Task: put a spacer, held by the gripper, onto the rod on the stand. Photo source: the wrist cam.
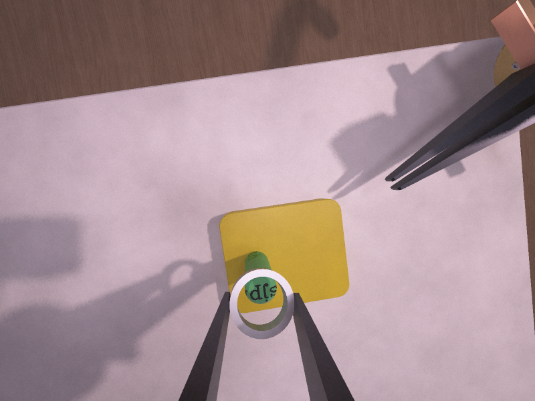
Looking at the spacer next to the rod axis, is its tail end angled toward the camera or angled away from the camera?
toward
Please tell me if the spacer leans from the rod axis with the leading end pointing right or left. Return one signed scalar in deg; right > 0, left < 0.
-5
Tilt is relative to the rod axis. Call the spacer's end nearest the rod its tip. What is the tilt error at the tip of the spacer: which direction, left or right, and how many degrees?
Left, 5°
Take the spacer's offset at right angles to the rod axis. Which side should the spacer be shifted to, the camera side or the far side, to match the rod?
The far side, 2 mm.
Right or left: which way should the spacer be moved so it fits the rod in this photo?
right
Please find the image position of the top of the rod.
(261,290)
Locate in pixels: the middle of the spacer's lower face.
(260,299)
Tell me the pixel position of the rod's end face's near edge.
(259,278)
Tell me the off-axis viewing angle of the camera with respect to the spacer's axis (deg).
13
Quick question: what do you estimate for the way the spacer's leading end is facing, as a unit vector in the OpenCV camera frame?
[-0.12, 0.20, 0.97]
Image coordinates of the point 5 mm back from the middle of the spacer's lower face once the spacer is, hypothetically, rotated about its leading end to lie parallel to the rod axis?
(261,304)
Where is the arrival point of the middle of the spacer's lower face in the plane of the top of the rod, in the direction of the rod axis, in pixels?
(258,287)
